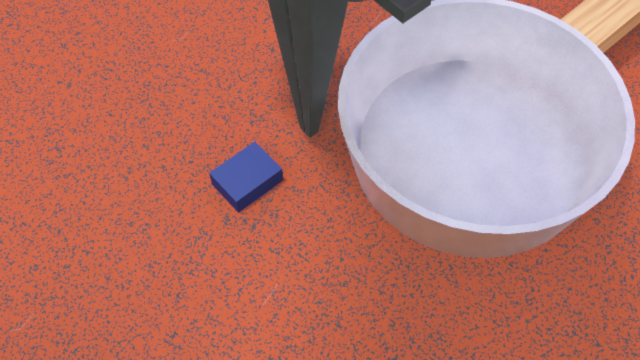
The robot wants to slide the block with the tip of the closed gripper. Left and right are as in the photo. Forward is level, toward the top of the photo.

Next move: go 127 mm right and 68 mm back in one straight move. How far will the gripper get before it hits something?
About 6 mm
